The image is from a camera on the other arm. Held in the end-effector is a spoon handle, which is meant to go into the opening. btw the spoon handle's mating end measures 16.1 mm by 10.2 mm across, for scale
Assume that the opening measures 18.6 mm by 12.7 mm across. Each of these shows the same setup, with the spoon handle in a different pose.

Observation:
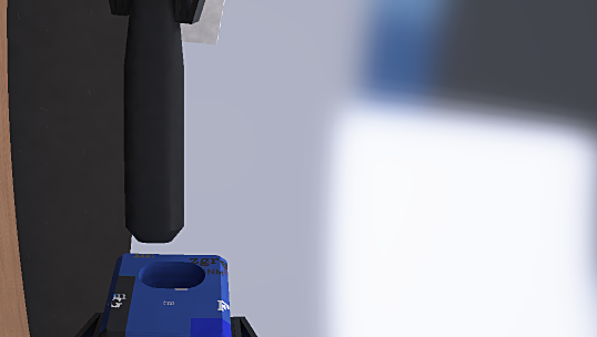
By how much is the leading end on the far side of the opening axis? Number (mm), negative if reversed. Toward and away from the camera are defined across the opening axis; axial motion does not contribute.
3.3
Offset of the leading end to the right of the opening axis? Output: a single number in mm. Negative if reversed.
-4.4
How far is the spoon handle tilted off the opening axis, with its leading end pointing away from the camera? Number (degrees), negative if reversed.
-17

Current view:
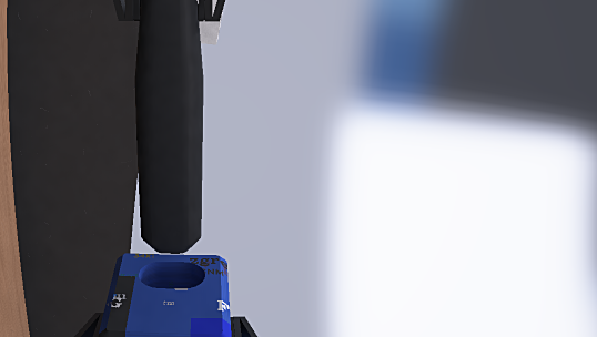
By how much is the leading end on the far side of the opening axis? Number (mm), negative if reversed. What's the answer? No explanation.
0.0
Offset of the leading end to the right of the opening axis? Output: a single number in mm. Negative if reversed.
0.0
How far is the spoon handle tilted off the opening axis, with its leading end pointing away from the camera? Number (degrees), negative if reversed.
0

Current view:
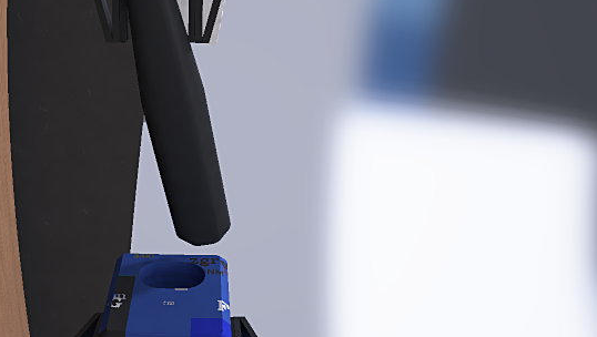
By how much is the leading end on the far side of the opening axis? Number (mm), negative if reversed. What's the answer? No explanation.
11.3
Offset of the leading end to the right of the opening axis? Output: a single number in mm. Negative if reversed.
9.6
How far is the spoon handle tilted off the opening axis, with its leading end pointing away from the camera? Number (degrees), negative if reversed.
6

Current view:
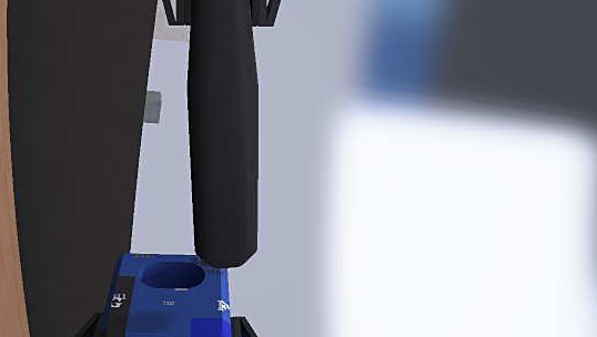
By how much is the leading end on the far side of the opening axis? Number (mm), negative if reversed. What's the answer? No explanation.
-6.4
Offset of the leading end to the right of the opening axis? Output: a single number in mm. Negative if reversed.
14.6
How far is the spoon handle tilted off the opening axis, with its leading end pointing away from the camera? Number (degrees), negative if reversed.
-2

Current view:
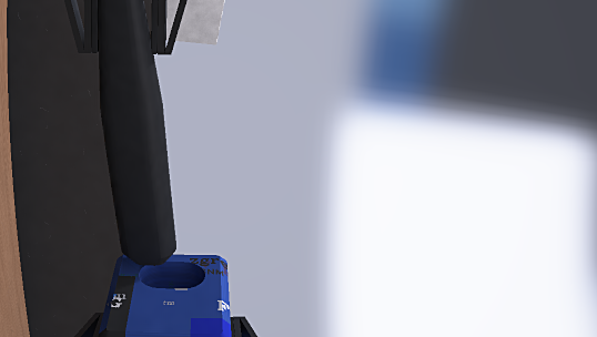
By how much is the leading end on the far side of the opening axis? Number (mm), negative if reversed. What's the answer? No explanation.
7.1
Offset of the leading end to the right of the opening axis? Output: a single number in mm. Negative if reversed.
-6.0

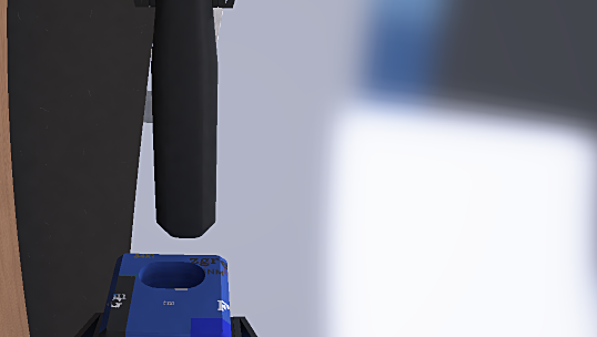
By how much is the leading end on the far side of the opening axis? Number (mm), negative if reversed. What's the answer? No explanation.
3.5
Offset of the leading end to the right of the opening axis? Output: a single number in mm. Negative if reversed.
4.0
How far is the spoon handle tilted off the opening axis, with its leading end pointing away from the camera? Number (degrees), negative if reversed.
-1

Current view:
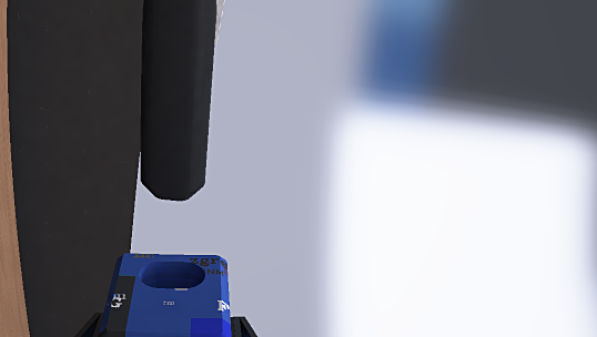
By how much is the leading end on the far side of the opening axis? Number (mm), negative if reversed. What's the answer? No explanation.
-1.7
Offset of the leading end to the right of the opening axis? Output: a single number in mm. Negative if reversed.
0.4
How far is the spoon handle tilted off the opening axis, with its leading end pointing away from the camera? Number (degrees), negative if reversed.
4

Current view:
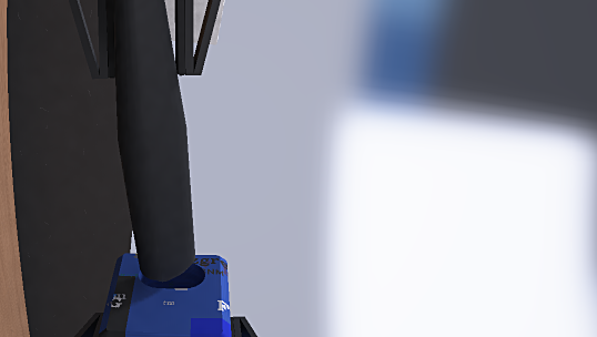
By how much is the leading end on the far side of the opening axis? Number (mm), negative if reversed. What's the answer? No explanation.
0.4
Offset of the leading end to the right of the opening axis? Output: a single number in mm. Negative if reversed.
-0.8
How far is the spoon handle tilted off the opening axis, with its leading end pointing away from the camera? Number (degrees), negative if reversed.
13
